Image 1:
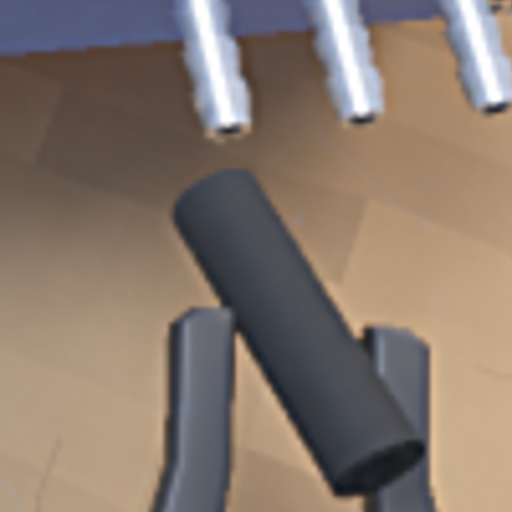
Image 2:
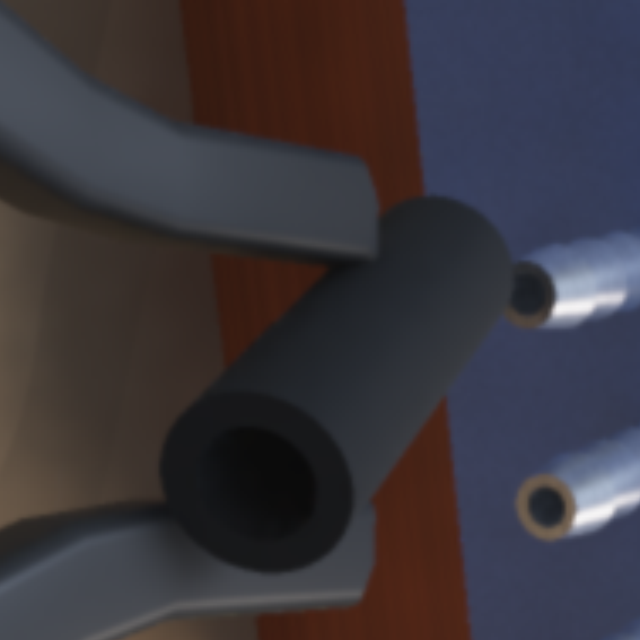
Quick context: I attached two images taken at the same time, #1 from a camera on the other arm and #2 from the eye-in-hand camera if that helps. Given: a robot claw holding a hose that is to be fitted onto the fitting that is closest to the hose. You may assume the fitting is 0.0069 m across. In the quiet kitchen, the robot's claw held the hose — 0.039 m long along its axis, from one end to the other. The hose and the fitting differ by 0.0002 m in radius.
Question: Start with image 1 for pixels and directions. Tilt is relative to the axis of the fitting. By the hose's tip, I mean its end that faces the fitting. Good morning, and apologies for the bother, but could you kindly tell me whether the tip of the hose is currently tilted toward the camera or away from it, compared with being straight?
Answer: Away
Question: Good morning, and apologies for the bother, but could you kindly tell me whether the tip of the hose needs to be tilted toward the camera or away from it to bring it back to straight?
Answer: Toward
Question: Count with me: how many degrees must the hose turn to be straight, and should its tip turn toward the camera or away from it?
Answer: 8 degrees, toward the camera.
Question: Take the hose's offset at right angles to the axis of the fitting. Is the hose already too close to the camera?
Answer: No
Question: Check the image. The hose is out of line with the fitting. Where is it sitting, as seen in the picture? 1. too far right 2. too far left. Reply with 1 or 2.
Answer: 2
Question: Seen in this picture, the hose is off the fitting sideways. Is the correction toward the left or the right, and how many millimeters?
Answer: Toward the right, 3.8 mm
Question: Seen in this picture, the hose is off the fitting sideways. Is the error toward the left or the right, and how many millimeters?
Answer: Toward the left, 3.8 mm
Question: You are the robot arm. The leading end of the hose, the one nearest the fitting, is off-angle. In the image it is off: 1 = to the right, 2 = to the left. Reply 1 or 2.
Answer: 2
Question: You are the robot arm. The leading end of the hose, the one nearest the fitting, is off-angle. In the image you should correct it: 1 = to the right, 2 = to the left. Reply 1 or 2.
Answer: 1
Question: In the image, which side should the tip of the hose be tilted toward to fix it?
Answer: Right
